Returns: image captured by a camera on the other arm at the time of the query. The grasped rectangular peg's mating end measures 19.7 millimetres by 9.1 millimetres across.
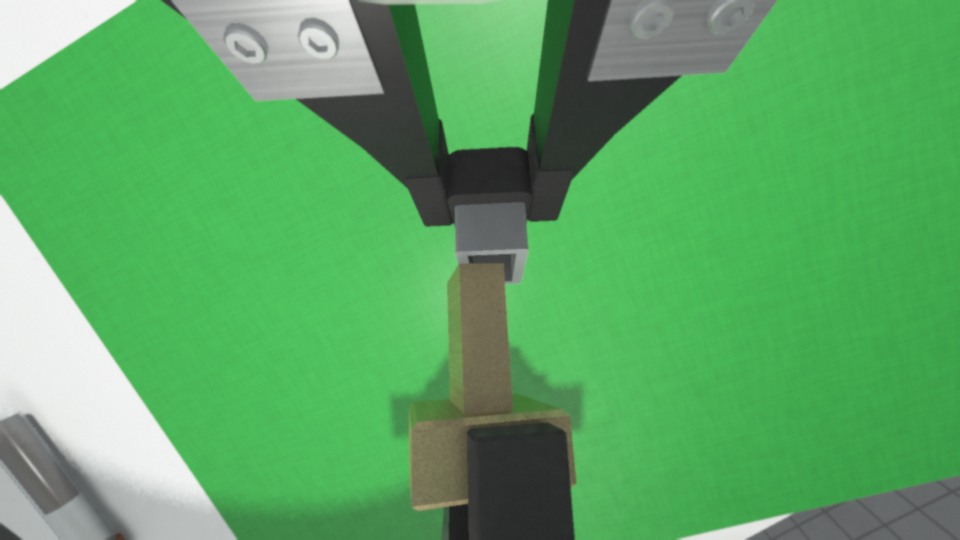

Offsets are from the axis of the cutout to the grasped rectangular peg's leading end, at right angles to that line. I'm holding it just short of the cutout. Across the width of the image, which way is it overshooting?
To the left.
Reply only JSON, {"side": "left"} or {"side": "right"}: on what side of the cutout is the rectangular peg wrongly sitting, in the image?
{"side": "left"}
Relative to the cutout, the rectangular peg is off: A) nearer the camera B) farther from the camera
A
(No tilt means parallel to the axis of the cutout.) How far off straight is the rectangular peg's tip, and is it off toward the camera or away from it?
5.0°, toward the camera
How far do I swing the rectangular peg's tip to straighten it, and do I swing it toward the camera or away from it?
5.0°, away from the camera
